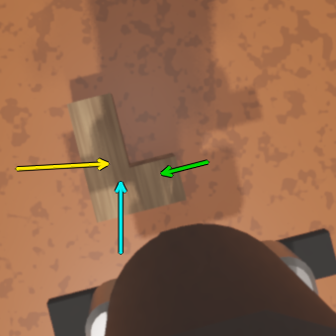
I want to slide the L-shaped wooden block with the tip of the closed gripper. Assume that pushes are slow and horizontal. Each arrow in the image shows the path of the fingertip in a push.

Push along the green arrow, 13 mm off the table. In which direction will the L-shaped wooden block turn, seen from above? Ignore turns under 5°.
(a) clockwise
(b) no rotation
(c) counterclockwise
a
